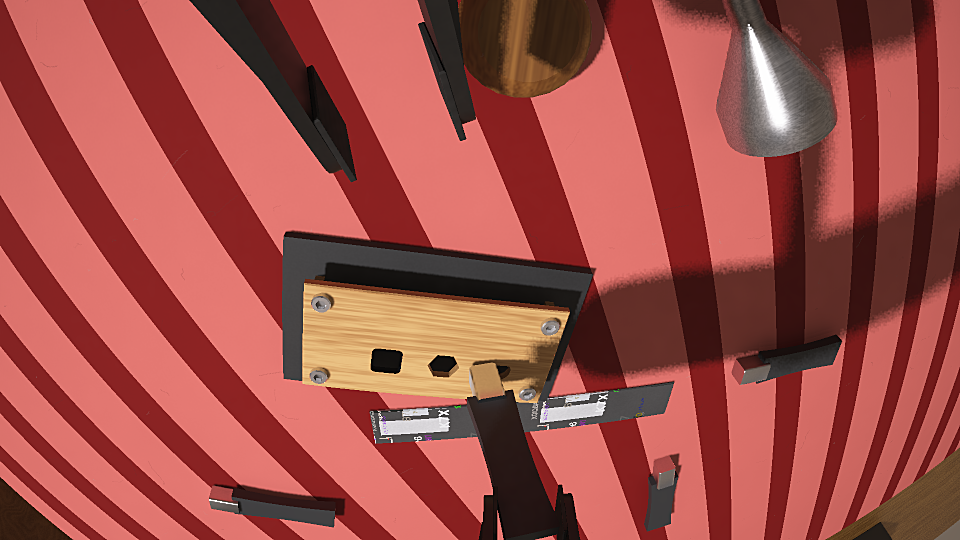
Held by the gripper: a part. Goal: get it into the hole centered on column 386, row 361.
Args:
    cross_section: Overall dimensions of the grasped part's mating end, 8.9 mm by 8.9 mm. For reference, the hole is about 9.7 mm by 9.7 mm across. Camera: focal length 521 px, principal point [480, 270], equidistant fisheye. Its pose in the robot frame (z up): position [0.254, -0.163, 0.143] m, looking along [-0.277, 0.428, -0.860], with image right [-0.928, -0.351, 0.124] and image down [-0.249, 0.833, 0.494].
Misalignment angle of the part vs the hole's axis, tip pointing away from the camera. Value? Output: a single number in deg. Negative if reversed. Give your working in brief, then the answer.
If it were straight, the part would be seen about 42° from end-on
It's seen about 50° from end-on
Its rear end leans 50 - 42 = 8° away from the camera, so its tip points toward the camera
Final answer: -8
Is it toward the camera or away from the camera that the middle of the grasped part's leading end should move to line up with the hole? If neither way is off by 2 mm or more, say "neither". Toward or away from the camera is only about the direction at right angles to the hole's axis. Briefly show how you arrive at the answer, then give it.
Tip at [482, 372], hole at [386, 361]
Gap along the axis ≈ 1.0 mm
Pushed straight in, it lands at [481, 370]
Its miss has a component of 17.0 px away from the camera
Scale that way ≈ 2.37 px/mm
Offset = 17.0 / 2.37 = 7.2 mm
Final answer: Toward
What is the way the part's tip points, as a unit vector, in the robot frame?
[0.14, -0.09, -0.99]
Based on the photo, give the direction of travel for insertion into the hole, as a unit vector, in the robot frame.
[0.00, 0.00, -1.00]
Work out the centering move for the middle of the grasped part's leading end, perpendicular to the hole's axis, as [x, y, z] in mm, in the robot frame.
[30.7, 4.4, 0.0]
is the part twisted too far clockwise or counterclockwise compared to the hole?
counterclockwise
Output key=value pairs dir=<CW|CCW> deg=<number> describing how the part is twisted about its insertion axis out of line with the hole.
dir=CCW deg=13
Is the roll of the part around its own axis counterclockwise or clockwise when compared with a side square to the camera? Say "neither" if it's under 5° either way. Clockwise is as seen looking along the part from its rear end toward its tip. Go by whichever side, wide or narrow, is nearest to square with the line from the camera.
Clockwise
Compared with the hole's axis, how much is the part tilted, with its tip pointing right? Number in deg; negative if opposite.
-5
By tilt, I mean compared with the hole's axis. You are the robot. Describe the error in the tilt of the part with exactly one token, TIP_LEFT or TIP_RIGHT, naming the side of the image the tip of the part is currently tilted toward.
TIP_LEFT
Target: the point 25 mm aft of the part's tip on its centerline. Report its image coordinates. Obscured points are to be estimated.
[501, 434]
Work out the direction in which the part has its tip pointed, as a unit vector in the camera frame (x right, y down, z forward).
[-0.22, -0.59, 0.77]
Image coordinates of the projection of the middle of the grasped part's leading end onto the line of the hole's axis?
[386, 363]
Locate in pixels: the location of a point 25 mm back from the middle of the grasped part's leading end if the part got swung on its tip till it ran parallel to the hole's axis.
[493, 428]
